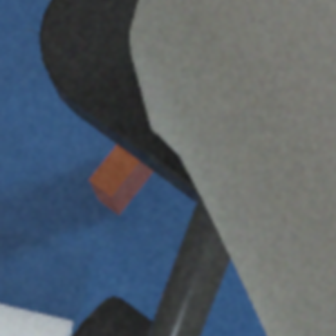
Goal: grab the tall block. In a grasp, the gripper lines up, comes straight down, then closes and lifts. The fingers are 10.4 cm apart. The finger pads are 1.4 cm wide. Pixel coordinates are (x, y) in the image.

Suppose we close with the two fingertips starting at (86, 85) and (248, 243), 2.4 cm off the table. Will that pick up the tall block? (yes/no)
yes
